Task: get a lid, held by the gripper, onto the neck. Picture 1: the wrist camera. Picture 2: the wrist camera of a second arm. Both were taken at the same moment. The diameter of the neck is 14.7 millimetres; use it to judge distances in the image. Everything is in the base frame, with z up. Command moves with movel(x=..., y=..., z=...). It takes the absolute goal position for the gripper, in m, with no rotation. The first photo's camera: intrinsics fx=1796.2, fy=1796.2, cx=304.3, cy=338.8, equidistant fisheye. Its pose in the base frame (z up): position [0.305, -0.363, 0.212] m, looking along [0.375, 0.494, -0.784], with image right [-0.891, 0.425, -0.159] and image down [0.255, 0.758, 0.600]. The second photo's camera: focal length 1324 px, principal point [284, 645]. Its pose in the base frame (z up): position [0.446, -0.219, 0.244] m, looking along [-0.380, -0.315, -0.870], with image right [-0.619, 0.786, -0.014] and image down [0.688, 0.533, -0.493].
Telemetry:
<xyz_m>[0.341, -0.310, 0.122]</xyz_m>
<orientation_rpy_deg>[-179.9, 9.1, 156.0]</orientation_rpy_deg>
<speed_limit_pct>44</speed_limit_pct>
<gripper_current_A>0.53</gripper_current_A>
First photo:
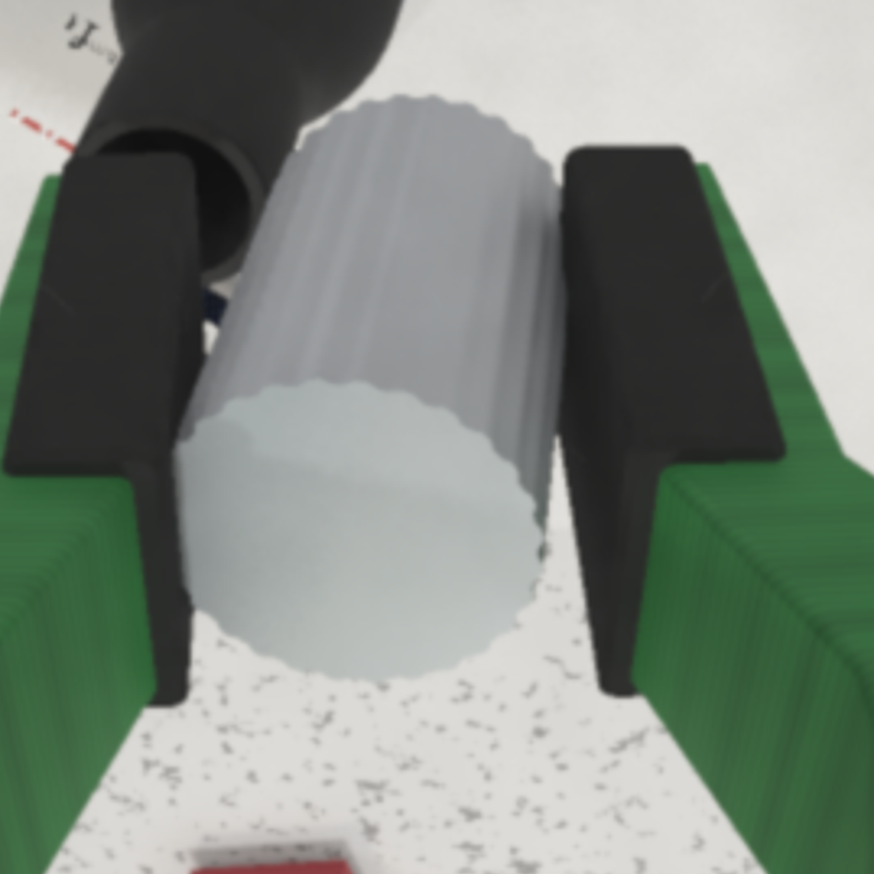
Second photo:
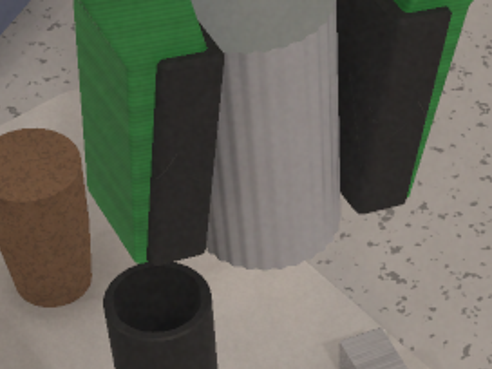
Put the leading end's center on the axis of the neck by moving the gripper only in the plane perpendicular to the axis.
movel(x=0.358, y=-0.316, z=0.122)

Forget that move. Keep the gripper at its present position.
movel(x=0.341, y=-0.310, z=0.122)
